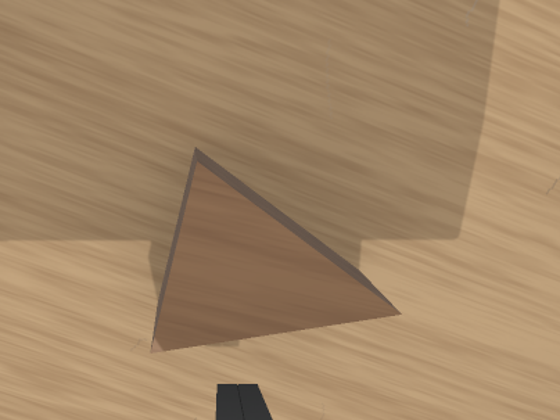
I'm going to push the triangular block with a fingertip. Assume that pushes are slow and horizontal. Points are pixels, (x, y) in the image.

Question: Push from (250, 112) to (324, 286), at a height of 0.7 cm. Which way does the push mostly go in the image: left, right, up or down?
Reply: down

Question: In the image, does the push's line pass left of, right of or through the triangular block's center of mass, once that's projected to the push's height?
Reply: Right of it

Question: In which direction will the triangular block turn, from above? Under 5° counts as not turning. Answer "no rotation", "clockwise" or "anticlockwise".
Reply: clockwise
